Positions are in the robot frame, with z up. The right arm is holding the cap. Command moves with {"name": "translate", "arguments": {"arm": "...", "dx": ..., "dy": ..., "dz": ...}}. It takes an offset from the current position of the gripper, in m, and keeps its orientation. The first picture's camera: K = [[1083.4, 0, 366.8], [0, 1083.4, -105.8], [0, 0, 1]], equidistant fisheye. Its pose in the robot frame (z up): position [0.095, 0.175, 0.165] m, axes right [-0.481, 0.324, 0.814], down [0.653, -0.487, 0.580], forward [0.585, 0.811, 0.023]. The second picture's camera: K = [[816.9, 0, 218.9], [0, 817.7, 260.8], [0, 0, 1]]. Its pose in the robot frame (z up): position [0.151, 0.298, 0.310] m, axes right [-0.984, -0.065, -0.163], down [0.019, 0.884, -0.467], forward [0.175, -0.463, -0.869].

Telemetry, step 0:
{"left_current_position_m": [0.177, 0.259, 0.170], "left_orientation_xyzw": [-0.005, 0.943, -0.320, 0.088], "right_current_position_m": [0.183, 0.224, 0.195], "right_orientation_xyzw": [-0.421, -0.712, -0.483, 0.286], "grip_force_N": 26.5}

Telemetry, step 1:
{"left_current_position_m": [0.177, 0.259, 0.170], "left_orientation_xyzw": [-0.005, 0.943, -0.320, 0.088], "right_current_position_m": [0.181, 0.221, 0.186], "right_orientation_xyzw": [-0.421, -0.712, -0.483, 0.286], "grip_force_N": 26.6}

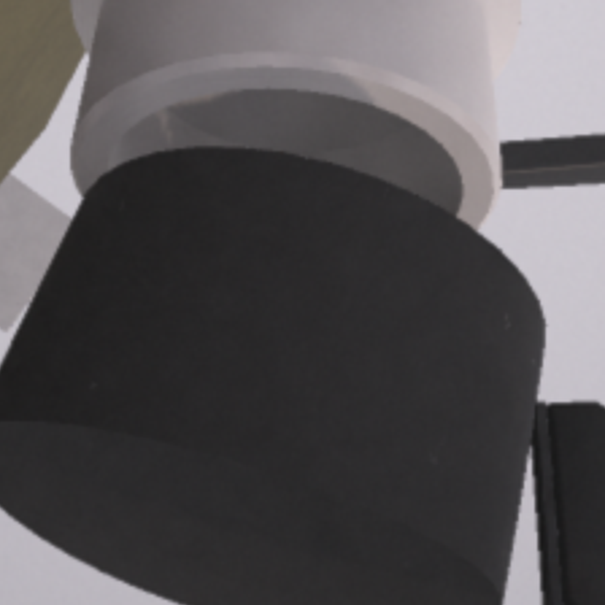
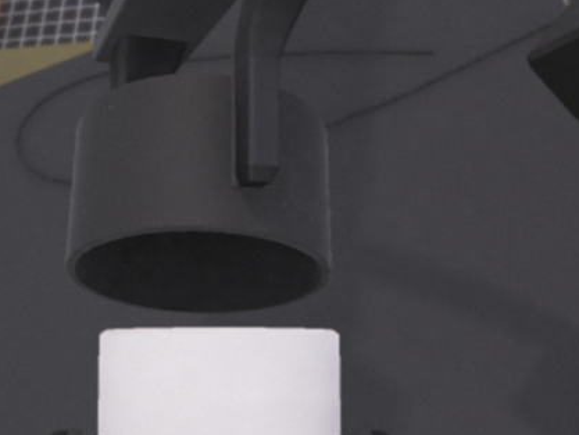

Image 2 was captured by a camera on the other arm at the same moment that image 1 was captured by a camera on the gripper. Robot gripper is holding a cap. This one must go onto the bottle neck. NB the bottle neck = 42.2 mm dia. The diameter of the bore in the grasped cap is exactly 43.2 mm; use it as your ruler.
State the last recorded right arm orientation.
[-0.421, -0.712, -0.483, 0.286]
